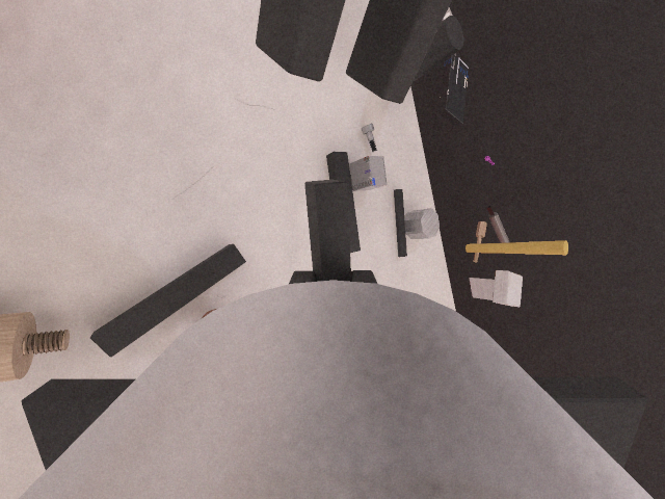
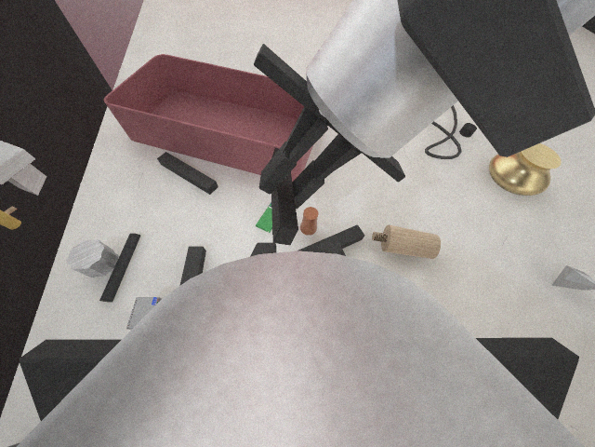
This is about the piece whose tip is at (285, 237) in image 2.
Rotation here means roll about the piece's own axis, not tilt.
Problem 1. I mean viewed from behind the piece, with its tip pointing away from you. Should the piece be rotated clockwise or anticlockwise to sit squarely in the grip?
Anticlockwise
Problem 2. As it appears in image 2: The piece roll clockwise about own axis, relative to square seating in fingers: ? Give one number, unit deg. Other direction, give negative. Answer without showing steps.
-18
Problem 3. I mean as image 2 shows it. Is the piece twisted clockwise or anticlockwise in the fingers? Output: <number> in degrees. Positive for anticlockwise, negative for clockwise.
18
